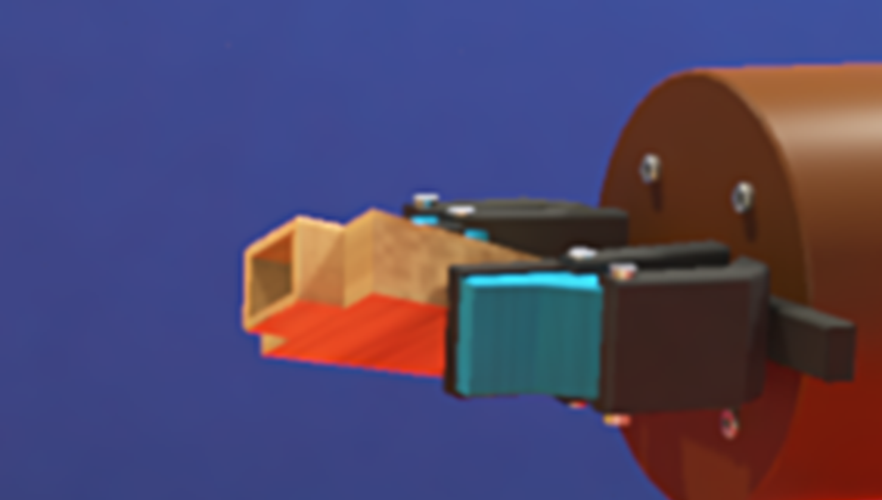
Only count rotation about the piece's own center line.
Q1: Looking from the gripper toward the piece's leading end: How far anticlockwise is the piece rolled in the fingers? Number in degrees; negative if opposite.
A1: -28
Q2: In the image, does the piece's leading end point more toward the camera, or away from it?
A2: Toward
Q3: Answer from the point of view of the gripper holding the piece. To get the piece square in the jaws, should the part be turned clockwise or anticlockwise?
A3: Anticlockwise
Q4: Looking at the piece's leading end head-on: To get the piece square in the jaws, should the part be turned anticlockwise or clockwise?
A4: Clockwise
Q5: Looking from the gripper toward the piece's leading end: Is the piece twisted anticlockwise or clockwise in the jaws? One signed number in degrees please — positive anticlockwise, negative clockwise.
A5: -28
